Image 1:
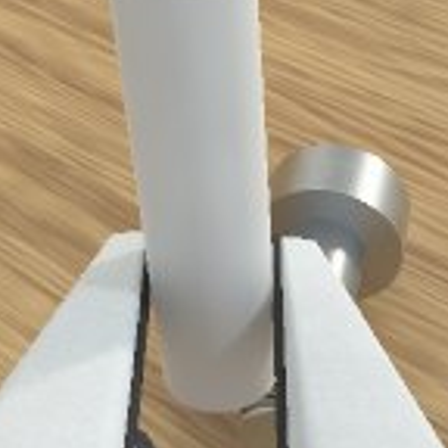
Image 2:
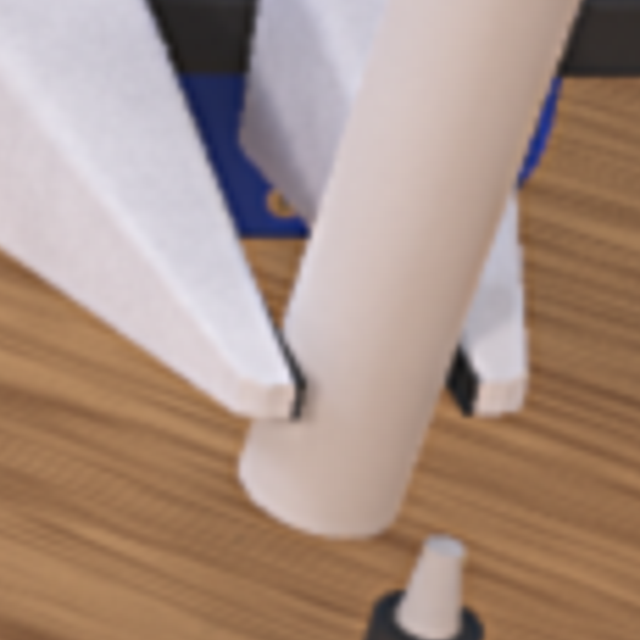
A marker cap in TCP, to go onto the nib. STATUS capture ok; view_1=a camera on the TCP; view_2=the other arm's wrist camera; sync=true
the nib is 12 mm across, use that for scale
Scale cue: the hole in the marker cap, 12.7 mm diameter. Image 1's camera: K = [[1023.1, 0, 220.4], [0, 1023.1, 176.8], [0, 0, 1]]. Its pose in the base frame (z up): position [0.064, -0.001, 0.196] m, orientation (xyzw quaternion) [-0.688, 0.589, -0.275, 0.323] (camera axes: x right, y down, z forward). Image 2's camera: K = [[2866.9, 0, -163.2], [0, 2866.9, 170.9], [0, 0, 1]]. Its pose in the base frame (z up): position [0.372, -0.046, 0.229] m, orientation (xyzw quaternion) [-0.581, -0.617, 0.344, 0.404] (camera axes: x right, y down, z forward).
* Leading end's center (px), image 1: x=221, y=370
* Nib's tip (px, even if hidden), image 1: x=112, y=417
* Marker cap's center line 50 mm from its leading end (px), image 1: x=186, y=22
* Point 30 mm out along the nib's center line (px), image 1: x=93, y=256
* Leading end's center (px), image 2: x=317, y=488
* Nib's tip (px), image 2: x=445, y=546
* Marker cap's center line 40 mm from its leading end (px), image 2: x=442, y=116
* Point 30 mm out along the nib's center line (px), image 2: x=509, y=267
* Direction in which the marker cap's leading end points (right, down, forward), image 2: [-0.18, 0.84, 0.50]
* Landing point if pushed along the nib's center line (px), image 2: x=303, y=557
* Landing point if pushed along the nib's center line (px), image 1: x=221, y=407

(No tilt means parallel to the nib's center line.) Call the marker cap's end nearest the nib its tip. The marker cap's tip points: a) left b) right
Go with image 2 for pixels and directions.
a

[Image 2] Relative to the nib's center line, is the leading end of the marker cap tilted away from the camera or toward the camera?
Away

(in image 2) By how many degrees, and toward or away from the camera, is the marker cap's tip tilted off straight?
3 degrees, away from the camera.

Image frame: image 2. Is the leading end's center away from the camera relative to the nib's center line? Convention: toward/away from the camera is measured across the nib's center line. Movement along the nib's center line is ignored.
No
